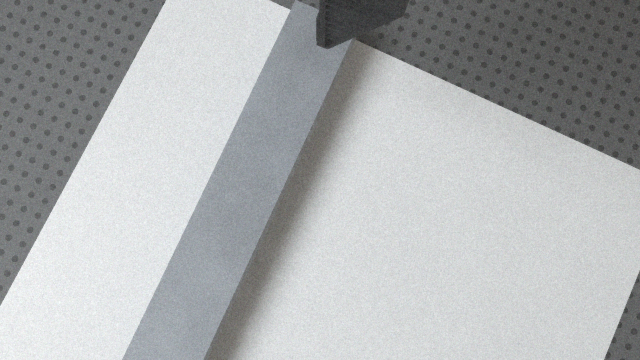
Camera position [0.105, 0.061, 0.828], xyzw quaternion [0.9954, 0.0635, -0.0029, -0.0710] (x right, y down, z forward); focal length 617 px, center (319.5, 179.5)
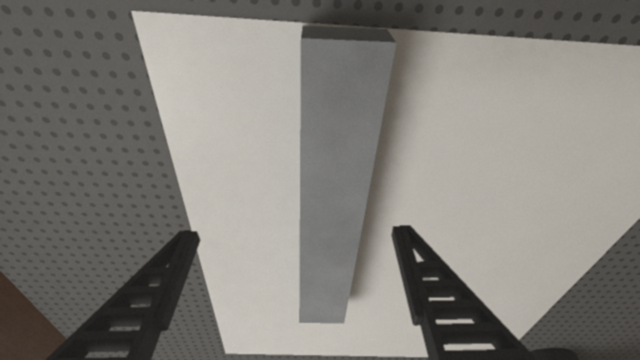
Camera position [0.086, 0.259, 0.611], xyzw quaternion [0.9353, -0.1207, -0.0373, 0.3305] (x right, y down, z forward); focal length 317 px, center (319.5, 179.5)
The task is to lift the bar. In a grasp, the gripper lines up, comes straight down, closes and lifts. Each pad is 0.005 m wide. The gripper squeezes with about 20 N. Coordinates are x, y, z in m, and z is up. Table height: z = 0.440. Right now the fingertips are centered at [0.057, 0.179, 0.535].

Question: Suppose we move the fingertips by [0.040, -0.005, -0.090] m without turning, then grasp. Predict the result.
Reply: A finger hits the bar on the way in.

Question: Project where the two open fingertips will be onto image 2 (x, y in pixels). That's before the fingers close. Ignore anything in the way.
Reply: [314, 107] and [434, 103]
